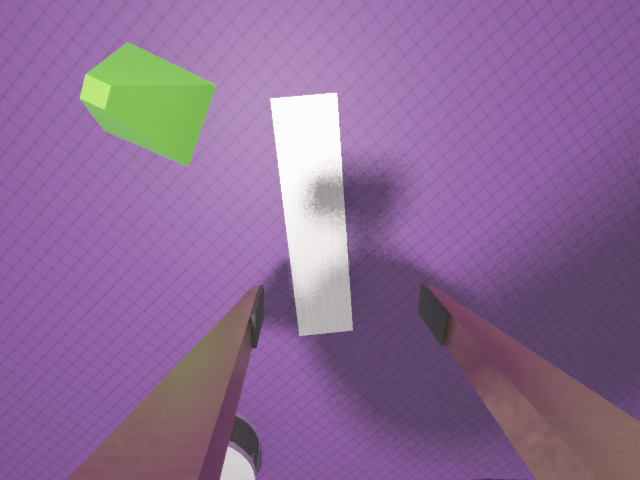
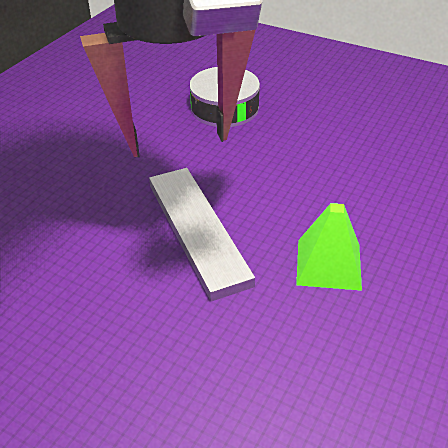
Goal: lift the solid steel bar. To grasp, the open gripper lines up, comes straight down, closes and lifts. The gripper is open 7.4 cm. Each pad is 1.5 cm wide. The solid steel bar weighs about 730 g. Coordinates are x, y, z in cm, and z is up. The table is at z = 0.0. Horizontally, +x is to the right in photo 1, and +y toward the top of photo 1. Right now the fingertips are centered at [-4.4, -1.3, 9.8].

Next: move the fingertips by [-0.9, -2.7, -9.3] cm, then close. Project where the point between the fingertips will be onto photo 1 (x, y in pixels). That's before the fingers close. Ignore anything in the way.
[315, 275]

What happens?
It swings in the fingers, since they grip too far from its center of mass.

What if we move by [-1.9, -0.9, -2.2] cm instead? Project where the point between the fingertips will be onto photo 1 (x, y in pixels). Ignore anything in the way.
[303, 295]

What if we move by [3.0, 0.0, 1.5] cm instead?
[416, 313]

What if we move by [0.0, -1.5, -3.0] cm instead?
[335, 298]

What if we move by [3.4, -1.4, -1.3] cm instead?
[402, 310]
